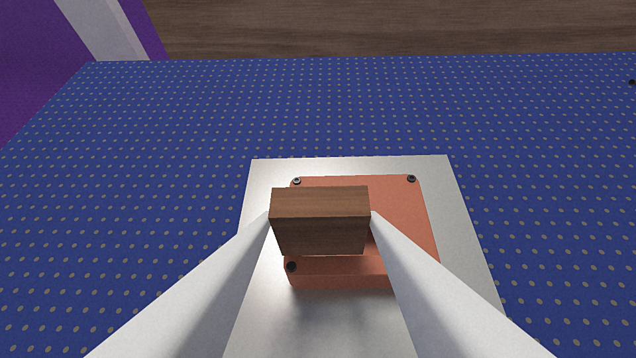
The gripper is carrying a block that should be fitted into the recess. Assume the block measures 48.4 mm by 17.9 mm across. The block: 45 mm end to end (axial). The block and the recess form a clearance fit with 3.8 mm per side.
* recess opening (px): [342, 237]
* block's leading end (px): [322, 241]
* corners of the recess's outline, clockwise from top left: [300, 220], [382, 219], [388, 255], [298, 256]
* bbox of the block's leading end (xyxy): [281, 227, 362, 255]
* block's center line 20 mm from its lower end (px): [321, 225]
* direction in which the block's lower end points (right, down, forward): [0.04, 0.60, 0.80]
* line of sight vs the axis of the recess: 26°
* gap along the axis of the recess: 7.7 mm
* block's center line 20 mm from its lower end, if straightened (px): [321, 225]
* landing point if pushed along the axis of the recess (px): [322, 246]

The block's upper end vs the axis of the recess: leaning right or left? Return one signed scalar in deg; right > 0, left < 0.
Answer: 0

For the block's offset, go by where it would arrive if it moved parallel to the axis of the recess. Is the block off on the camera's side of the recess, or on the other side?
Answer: the camera's side

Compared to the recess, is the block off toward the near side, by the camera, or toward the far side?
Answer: Toward the near side, 6.8 mm.
